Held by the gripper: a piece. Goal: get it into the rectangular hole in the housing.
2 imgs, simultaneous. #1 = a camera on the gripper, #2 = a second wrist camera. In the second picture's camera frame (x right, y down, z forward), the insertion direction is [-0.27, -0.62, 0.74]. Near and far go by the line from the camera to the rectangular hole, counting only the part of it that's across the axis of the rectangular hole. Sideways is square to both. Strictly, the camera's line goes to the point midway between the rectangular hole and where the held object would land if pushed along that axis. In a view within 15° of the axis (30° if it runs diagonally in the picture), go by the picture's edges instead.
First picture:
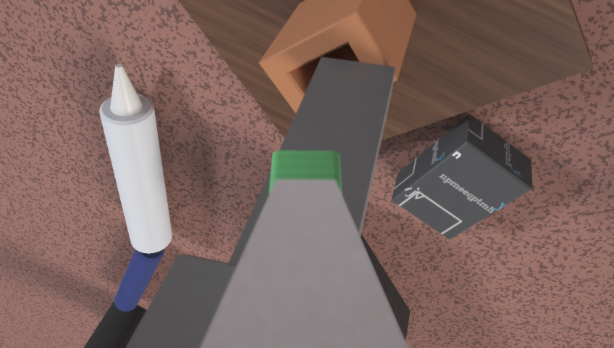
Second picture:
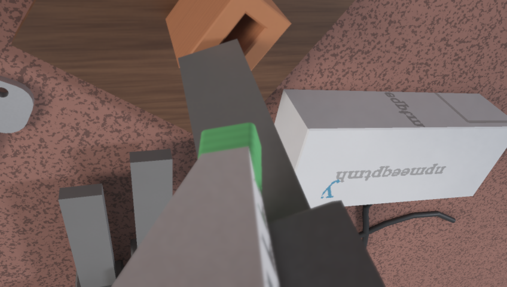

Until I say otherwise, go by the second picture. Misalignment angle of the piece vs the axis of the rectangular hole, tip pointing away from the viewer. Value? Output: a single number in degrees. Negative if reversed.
-1
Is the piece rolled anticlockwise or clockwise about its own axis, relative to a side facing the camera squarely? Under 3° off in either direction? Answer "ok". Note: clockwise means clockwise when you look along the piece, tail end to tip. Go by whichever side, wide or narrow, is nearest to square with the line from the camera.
ok
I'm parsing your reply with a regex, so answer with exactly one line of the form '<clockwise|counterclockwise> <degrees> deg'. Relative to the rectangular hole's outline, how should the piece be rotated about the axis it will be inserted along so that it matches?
counterclockwise 35 deg
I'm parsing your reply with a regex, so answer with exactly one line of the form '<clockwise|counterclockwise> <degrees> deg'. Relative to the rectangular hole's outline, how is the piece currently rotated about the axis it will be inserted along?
clockwise 35 deg
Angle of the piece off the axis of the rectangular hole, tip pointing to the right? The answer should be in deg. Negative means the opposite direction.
3
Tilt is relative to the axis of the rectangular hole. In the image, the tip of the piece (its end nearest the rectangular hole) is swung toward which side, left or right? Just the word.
right
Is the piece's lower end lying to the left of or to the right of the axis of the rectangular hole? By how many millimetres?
left, 7 mm
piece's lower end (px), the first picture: (356, 75)
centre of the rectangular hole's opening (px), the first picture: (325, 72)
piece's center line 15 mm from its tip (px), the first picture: (344, 113)
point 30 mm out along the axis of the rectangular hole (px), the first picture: (283, 157)
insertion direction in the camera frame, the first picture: [0.28, -0.66, 0.70]
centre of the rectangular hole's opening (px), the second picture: (235, 46)
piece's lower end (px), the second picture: (211, 59)
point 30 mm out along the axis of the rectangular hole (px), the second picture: (269, 109)
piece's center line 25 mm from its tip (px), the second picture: (229, 116)
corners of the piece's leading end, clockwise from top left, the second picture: (177, 57), (237, 38), (243, 60), (186, 78)
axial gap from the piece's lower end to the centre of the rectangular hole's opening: 1 mm
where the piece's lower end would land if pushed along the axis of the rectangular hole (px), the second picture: (210, 57)
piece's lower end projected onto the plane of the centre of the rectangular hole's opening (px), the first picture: (357, 73)
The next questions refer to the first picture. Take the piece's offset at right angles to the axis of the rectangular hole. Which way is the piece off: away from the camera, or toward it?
toward
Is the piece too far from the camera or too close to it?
Too close to the camera, by 3 mm.
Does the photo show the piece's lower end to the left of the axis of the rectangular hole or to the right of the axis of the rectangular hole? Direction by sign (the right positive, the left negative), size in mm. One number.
7
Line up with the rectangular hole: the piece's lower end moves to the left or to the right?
left
